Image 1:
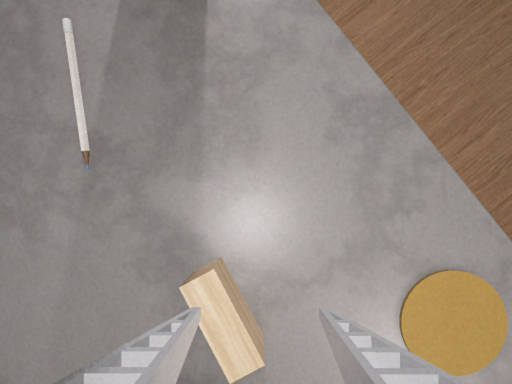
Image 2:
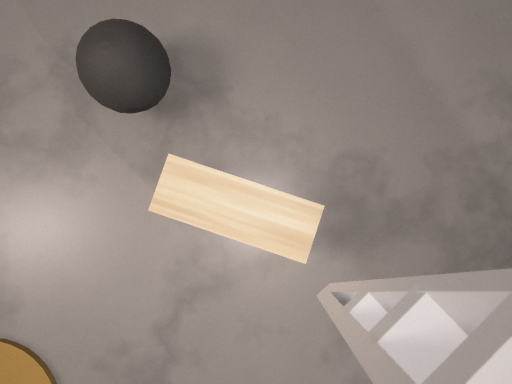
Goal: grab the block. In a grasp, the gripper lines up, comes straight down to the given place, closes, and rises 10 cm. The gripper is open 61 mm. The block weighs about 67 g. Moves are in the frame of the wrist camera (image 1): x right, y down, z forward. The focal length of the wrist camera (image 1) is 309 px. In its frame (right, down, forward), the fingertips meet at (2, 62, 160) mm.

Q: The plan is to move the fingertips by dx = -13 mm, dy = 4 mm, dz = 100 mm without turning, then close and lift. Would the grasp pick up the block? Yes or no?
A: No

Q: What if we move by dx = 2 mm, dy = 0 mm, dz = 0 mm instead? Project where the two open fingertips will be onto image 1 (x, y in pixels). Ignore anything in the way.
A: (204, 312) and (322, 312)

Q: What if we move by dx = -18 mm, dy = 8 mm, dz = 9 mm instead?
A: (170, 321) and (282, 321)
